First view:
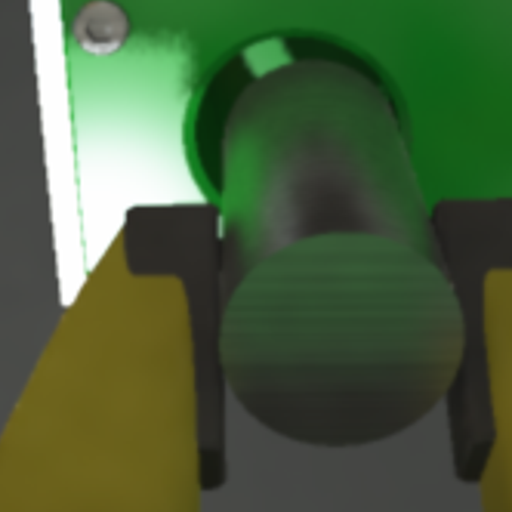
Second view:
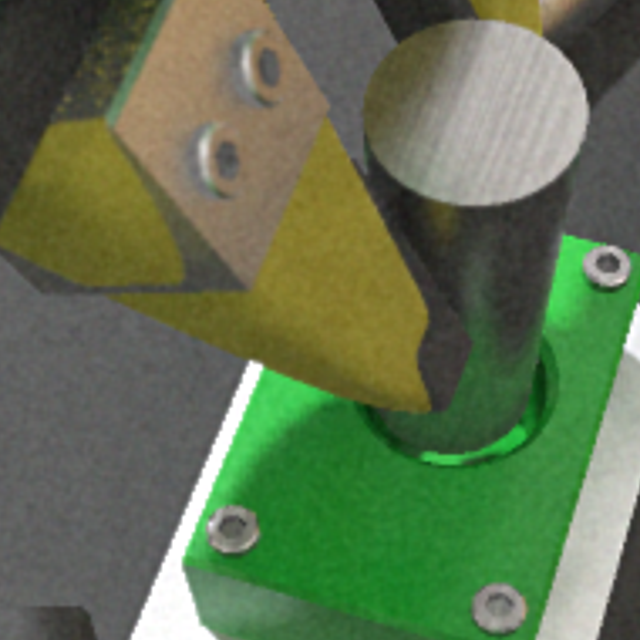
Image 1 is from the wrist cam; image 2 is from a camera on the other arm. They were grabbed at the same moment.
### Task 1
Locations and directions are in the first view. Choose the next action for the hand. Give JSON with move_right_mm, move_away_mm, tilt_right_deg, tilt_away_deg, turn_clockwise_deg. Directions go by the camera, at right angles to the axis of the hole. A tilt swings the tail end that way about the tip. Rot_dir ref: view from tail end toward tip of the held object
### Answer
{"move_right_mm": -1.7, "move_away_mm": 0.1, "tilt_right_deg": -4, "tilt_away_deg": 1, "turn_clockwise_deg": 0}
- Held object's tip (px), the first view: (311, 143)
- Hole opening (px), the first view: (296, 139)
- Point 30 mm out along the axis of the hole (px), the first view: (286, 244)
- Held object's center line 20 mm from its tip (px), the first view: (321, 208)
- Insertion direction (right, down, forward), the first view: [0.10, -0.46, 0.88]
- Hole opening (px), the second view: (454, 377)
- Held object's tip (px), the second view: (450, 383)
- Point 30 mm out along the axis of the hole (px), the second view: (473, 217)
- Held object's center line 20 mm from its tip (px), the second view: (458, 294)
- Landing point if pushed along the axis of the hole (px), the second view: (450, 387)
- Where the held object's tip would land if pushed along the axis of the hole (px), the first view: (311, 140)
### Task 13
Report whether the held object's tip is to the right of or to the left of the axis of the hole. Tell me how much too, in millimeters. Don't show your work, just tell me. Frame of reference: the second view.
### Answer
0.4 mm left
